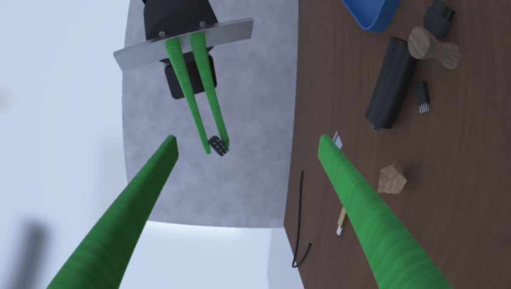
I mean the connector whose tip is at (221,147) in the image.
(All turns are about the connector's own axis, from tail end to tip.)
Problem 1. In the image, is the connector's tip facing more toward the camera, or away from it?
toward
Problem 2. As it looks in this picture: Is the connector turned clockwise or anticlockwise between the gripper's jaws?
anticlockwise
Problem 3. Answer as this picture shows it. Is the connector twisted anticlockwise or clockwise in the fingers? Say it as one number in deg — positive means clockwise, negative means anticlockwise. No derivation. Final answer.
-23.9
